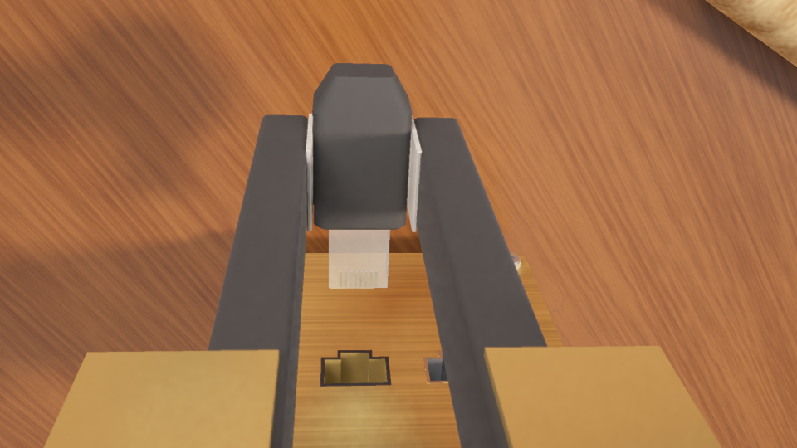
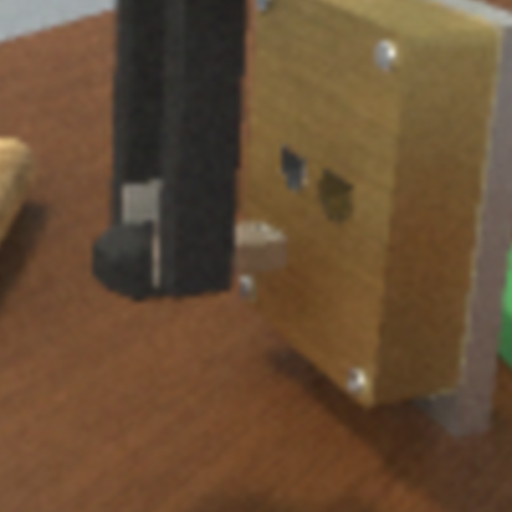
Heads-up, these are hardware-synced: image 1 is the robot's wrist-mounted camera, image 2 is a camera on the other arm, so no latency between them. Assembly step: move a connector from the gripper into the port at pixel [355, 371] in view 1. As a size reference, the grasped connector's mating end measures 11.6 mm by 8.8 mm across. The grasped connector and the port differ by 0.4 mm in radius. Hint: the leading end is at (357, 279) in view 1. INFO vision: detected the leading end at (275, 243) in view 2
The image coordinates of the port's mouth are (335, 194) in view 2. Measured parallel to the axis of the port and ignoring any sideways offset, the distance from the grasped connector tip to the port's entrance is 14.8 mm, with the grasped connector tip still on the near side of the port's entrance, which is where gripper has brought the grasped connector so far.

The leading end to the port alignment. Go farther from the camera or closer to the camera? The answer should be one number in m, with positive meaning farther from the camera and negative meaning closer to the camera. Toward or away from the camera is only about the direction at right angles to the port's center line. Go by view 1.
-0.0106
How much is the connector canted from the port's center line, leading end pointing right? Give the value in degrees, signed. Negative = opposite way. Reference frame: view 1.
0
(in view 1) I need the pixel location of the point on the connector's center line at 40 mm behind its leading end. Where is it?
(362, 89)
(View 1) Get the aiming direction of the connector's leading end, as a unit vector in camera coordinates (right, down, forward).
[-0.05, 0.88, 0.48]
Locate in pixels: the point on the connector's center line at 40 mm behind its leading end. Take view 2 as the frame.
(115, 264)
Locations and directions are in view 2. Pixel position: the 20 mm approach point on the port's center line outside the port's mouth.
(259, 203)
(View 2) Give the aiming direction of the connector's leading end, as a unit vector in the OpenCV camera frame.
[0.91, -0.11, 0.41]
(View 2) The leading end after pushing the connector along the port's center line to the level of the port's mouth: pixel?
(331, 235)
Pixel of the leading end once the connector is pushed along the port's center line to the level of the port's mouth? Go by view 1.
(356, 338)
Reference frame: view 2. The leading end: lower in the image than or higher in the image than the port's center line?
Lower
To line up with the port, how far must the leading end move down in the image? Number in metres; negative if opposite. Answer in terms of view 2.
-0.0096
